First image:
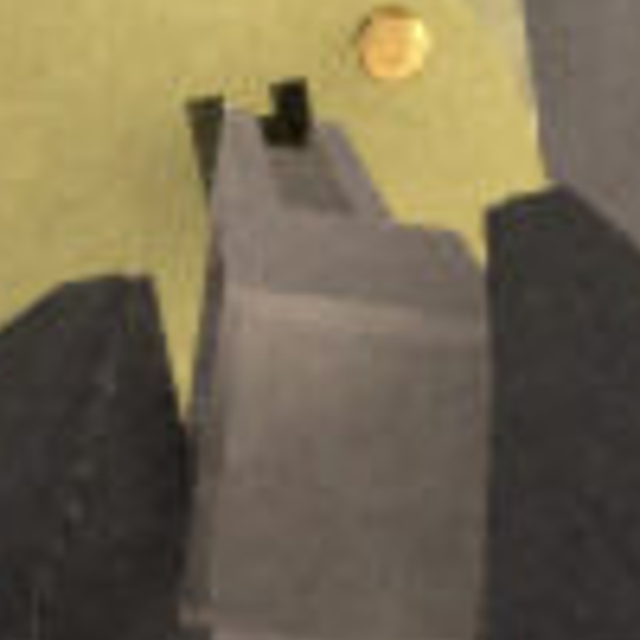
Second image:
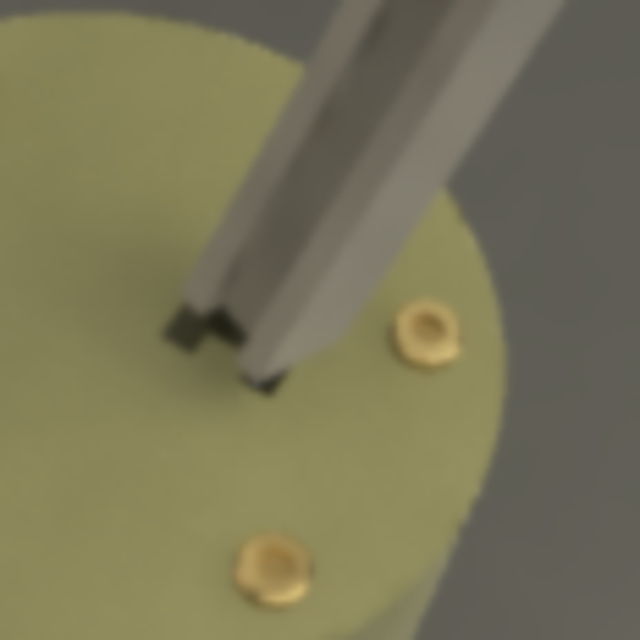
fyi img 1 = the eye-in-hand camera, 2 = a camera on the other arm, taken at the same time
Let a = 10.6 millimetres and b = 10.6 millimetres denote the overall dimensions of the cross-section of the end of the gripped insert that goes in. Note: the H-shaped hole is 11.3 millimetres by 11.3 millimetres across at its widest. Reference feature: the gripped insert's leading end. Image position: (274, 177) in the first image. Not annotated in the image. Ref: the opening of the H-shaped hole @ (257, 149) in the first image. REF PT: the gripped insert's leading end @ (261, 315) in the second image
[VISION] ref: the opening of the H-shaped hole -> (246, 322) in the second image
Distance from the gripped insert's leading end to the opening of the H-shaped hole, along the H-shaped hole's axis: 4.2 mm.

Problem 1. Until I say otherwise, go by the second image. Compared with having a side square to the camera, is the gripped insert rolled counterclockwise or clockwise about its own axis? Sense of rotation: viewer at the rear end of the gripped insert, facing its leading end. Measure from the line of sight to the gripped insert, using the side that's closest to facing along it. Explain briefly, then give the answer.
Across its leading end, its midline runs from (224, 270) to (299, 361)
Square to the camera, that would run from (209, 283) to (314, 347)
So it's rolled about 24° clockwise
Answer: clockwise

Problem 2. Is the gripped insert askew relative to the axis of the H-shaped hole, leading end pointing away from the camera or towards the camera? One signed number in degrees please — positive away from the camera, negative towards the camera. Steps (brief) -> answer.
Leading end at (261, 315)
30 mm back along its center line: (399, 90)
If it were straight, that would be at (312, 99)
The difference has a component of 36.2 px away from the camera
At about 10.12 px/mm, that's 36.2 / 10.12 = 3.6 mm
Its rear end leans asin(3.6 / 30) = 7° that way, so its leading end points towards the camera
Answer: -7

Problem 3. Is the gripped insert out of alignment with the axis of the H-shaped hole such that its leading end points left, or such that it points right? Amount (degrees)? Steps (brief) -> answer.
Leading end at (261, 315)
30 mm back along its center line: (399, 90)
If it were straight, that would be at (312, 99)
The difference has a component of 84.2 px right
At about 13.14 px/mm, that's 84.2 / 13.14 = 6.4 mm
Its rear end leans asin(6.4 / 30) = 12° that way, so its leading end points left
Answer: left, 12°

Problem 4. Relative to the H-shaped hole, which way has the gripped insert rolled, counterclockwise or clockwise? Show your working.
Across its leading end, its midline runs from (224, 270) to (299, 361)
Matched to the H-shaped hole, that would run from (211, 280) to (312, 350)
So it's rolled about 20° clockwise
Answer: clockwise

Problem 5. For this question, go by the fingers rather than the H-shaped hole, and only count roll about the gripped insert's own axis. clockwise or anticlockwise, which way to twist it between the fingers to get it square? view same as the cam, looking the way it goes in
anticlockwise

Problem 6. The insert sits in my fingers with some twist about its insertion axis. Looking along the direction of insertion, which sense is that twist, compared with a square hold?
Clockwise

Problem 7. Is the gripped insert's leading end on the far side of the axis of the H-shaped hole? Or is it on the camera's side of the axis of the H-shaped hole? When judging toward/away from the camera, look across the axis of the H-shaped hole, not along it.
camera's side
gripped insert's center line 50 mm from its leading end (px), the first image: (307, 298)
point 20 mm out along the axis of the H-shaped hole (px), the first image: (236, 240)
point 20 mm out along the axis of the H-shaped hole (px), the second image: (276, 189)
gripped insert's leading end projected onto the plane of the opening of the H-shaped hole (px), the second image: (255, 341)
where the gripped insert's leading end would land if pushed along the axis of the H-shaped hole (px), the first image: (278, 159)

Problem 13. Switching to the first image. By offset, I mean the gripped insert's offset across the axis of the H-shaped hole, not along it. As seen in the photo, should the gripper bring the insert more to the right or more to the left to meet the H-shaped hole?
It should bring it more to the left.

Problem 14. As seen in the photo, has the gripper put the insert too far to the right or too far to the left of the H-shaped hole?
It has put it too far to the right.
